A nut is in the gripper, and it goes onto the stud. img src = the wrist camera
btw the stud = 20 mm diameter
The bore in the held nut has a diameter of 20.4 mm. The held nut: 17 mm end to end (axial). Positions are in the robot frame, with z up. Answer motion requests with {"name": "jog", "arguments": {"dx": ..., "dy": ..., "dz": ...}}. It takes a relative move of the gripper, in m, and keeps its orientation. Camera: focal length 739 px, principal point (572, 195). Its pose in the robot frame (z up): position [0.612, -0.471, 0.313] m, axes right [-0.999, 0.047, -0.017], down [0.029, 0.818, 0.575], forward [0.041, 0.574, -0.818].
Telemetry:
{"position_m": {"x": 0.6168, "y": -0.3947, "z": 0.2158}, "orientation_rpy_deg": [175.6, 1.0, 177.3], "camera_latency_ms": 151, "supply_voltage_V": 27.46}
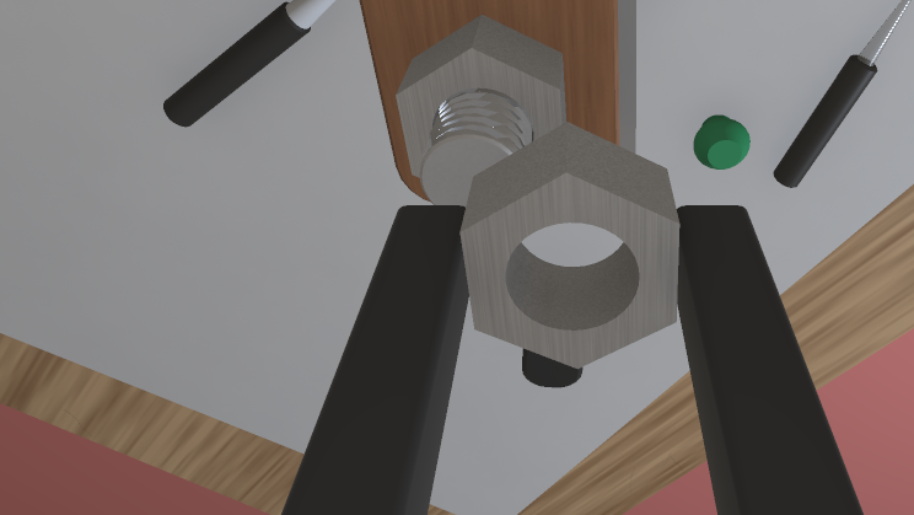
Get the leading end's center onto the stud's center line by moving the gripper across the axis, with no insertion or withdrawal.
{"name": "jog", "arguments": {"dx": 0.0183, "dy": -0.0019, "dz": 0.0000}}
